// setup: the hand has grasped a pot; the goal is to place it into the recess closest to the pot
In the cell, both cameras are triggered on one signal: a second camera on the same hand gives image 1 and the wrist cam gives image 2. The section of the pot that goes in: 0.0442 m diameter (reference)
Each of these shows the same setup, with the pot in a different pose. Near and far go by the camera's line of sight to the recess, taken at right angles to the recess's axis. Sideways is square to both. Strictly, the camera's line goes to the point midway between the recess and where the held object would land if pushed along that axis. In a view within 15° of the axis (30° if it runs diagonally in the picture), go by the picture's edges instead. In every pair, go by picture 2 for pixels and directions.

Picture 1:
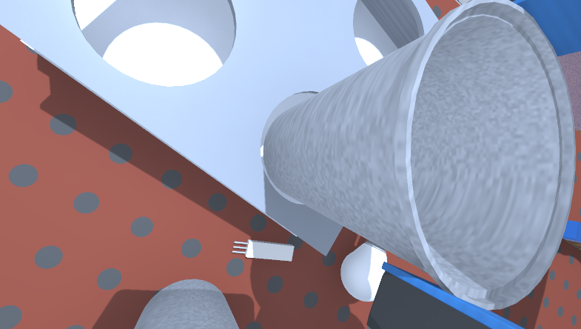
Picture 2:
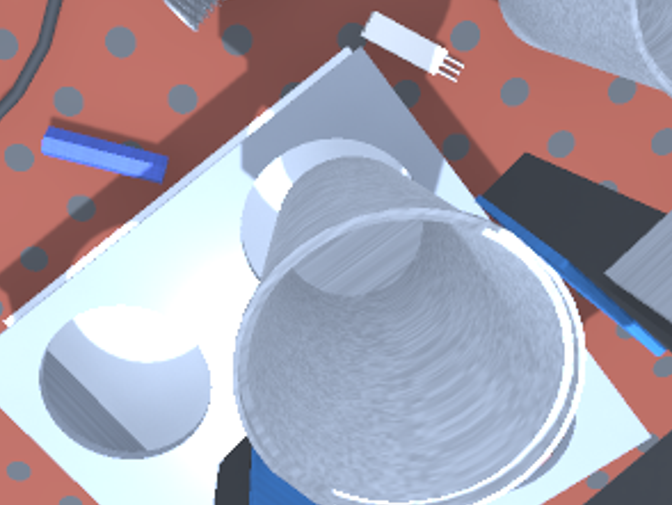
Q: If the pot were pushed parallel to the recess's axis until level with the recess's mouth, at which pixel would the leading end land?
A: [350, 228]
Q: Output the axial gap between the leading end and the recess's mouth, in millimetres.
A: 0.3 mm

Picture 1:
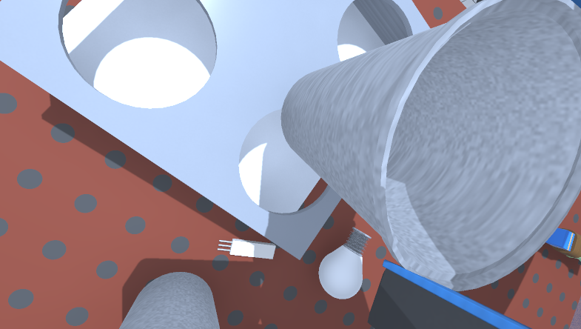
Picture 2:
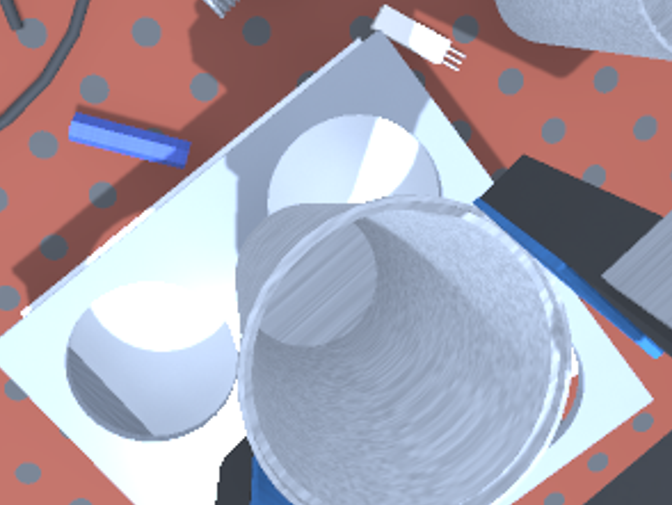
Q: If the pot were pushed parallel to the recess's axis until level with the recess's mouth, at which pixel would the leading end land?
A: [304, 265]
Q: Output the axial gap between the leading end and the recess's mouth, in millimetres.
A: 11.4 mm

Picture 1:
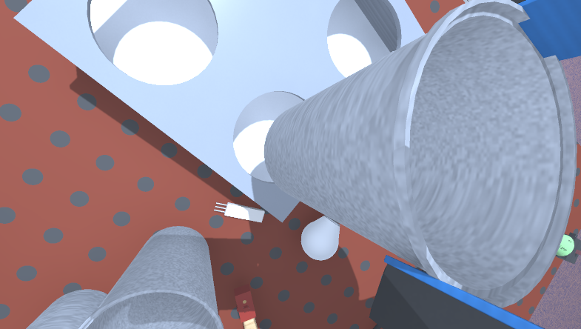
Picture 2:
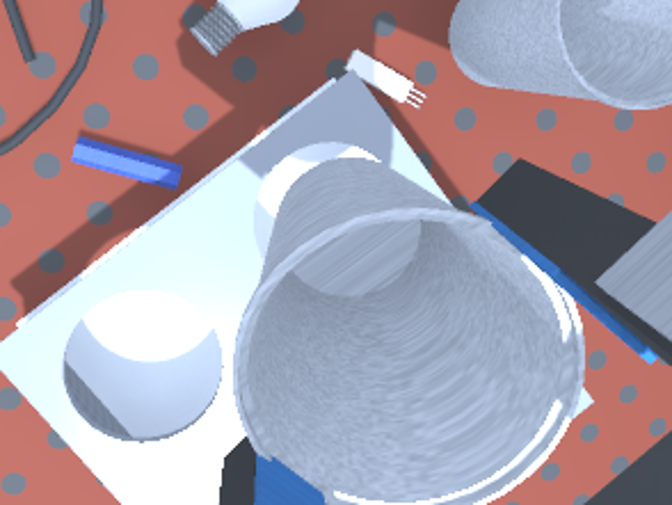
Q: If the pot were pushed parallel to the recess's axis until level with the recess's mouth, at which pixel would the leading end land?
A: [325, 214]
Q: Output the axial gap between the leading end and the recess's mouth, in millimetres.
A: 33.7 mm

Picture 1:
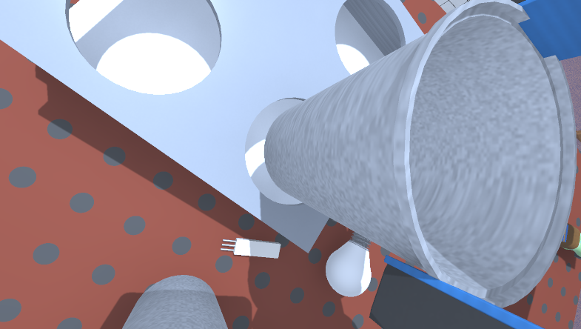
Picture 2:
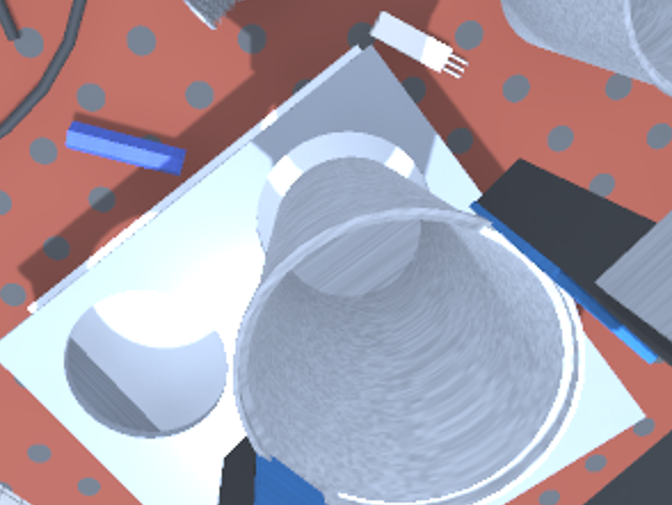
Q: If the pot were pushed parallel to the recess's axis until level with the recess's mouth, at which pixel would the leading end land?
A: [344, 219]
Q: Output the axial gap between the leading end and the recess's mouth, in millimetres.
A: 10.4 mm
